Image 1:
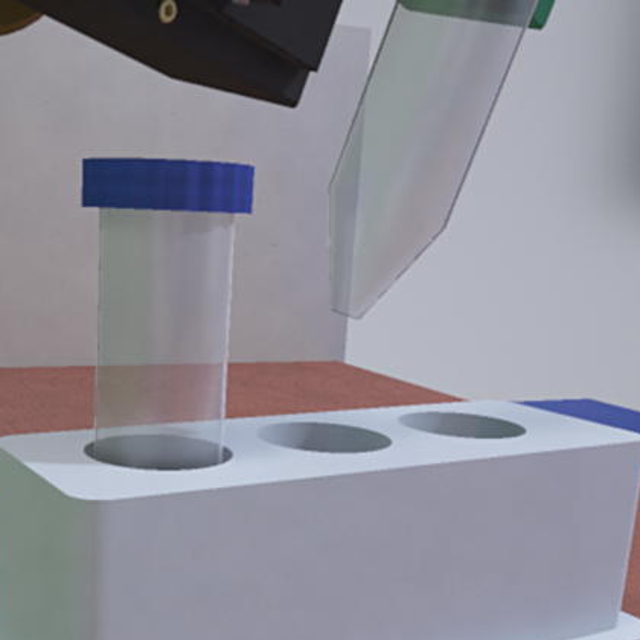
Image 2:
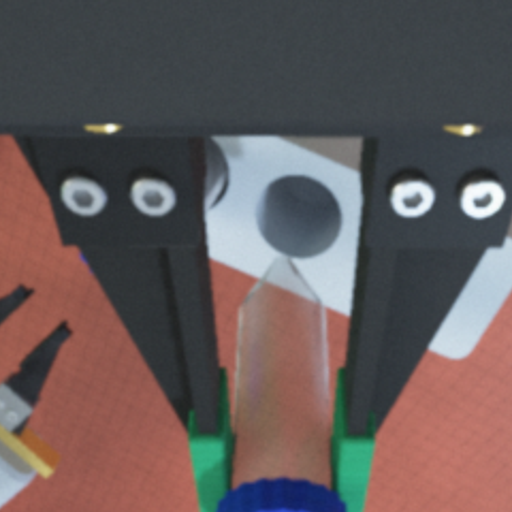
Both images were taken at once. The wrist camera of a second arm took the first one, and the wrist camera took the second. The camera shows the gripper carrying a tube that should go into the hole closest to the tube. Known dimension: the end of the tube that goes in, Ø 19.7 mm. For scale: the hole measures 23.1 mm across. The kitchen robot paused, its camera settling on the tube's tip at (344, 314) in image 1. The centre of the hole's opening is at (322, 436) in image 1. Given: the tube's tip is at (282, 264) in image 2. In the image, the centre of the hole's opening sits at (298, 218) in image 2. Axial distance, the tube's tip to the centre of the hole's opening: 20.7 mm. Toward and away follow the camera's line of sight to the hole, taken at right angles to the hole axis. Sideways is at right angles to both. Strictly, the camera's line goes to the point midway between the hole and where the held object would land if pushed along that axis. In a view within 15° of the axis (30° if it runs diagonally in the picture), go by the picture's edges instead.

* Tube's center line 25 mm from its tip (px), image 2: (282, 339)

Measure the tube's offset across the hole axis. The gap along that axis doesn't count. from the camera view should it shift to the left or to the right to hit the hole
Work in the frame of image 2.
to the left

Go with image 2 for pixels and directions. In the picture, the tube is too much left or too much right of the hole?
Too much right
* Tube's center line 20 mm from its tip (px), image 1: (391, 194)
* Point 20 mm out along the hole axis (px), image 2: (282, 253)

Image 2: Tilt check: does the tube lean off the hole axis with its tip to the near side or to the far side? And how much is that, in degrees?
8 degrees to the near side

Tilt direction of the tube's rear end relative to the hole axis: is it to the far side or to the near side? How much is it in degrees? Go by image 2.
8 degrees to the far side
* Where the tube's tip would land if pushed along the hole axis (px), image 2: (298, 226)
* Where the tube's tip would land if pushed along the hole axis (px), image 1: (334, 439)

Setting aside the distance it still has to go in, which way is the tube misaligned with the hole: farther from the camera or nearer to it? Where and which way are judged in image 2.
Farther

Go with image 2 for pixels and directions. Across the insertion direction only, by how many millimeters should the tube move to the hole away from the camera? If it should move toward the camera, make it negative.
-2.1 mm
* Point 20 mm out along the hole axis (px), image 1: (332, 317)
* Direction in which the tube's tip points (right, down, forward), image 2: [0.00, -0.81, 0.59]
